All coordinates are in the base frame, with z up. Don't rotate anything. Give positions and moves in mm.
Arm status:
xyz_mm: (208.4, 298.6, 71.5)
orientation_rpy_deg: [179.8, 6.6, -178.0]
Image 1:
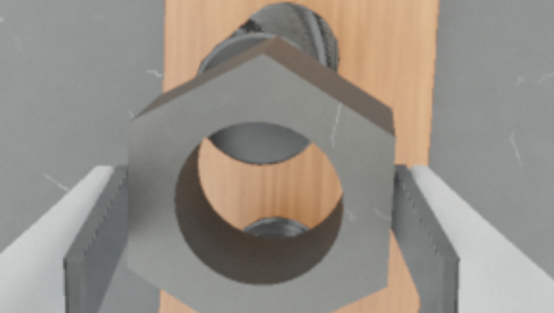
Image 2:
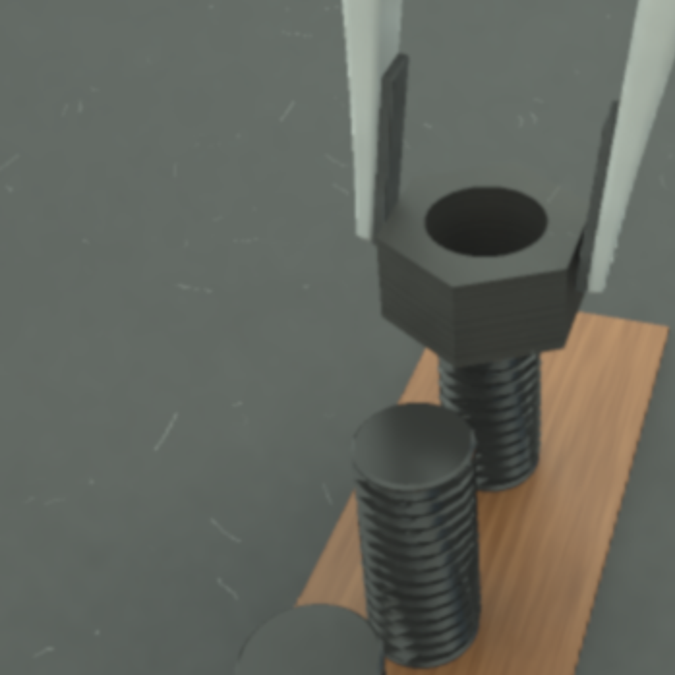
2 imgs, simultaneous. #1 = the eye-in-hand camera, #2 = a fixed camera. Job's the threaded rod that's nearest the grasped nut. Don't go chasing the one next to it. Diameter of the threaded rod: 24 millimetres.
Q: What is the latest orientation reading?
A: [179.8, 6.6, -178.0]
